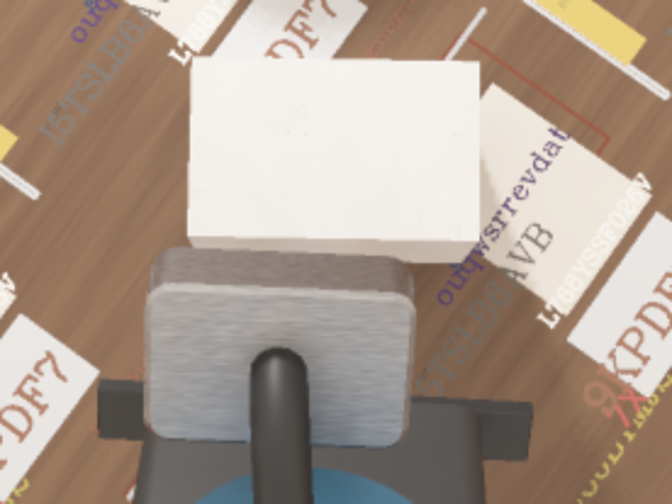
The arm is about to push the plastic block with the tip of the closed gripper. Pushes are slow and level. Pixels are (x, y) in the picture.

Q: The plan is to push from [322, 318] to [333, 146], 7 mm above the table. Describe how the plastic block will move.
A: It slides along with almost no turn.
